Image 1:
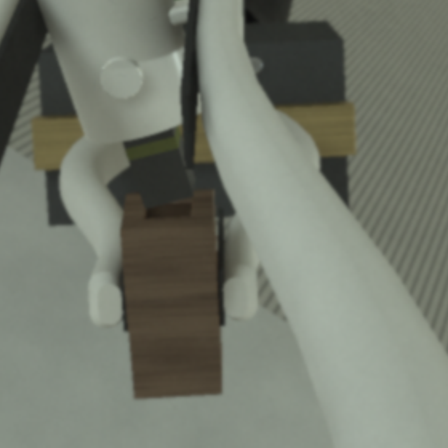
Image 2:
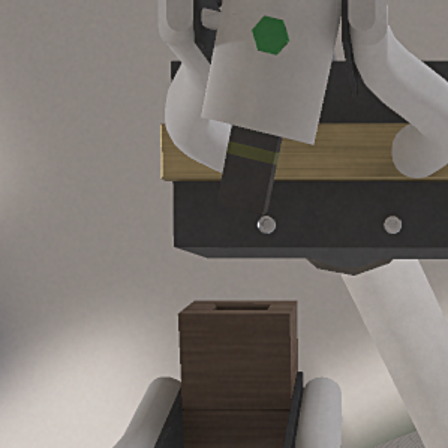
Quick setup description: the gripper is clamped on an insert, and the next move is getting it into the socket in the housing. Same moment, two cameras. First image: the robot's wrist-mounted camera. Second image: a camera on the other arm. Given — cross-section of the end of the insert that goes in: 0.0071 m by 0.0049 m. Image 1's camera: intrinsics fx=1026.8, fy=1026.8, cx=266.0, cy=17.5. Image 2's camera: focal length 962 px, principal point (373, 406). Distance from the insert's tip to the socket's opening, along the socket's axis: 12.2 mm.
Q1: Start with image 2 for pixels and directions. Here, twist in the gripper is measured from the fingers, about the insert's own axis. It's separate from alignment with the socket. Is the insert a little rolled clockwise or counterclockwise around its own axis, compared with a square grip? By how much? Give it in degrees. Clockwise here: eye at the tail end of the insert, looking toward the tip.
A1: 0 degrees
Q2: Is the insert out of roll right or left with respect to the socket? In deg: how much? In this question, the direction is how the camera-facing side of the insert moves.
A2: left, 1 degree
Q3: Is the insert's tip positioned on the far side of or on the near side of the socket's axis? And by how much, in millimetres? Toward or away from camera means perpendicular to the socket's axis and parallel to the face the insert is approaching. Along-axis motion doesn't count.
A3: far side, 19.0 mm
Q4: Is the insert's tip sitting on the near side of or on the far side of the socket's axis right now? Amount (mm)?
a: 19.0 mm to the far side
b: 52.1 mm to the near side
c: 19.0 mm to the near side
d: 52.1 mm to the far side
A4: a
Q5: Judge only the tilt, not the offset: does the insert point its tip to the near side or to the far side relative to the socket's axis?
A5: far side
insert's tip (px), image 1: (170, 194)
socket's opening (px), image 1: (168, 209)
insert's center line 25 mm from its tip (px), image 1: (117, 32)
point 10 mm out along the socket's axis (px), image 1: (164, 152)
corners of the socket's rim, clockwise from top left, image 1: (146, 202), (191, 200), (191, 215), (144, 218)
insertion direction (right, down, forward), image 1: [0.03, 0.95, 0.30]
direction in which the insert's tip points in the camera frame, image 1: [0.26, 0.92, 0.30]
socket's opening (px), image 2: (240, 306)
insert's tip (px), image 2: (242, 209)
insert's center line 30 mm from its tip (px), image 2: (283, 4)
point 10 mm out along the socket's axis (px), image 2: (238, 232)
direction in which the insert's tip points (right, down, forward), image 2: [-0.23, 0.94, 0.24]
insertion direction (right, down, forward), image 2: [0.00, 0.97, 0.25]
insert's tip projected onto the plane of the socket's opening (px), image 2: (244, 288)
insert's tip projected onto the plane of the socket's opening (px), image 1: (175, 271)
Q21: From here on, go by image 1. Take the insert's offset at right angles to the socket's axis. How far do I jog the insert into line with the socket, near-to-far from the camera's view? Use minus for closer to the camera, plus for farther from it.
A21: +19.0 mm
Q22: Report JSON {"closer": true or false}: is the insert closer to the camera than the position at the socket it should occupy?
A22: {"closer": true}
